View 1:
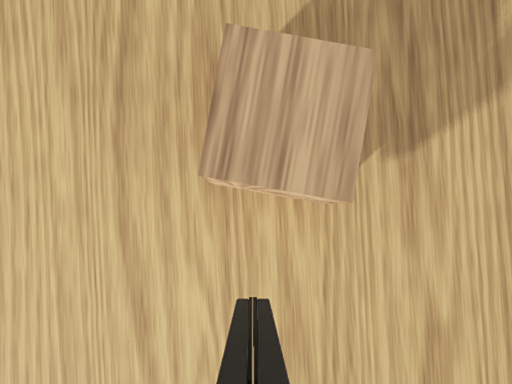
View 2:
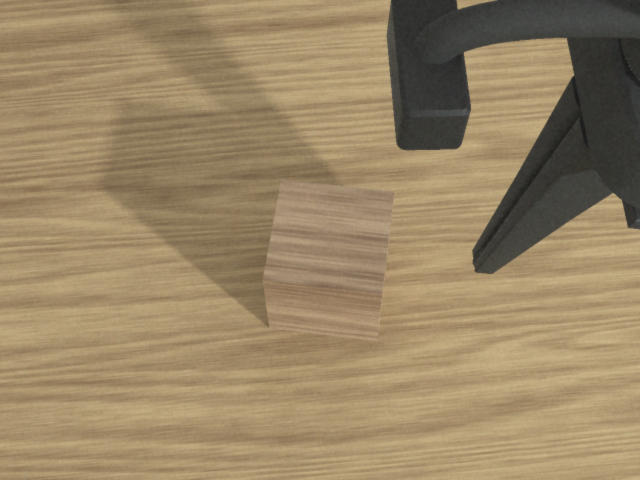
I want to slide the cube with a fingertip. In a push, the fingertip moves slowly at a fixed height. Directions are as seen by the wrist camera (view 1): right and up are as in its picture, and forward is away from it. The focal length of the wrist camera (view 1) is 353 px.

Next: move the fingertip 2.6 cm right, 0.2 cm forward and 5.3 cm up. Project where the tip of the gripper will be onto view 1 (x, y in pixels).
(318, 171)

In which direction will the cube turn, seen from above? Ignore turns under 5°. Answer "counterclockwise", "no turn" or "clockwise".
counterclockwise

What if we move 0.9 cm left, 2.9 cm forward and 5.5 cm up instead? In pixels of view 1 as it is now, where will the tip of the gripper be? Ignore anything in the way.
(233, 169)

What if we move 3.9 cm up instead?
(252, 206)

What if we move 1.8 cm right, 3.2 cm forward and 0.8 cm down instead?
(291, 302)

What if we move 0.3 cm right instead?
(259, 306)

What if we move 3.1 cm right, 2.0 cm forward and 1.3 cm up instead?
(323, 262)

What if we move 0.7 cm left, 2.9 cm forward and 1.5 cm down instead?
(237, 319)

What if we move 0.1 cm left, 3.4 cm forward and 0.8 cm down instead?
(251, 301)

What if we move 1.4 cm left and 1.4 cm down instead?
(216, 342)
